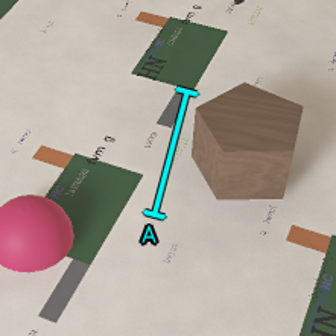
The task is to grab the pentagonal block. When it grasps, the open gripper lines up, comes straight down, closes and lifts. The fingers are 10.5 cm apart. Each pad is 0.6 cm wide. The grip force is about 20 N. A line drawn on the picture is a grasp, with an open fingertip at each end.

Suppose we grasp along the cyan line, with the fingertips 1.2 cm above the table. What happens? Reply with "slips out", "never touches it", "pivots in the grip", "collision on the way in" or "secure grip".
never touches it
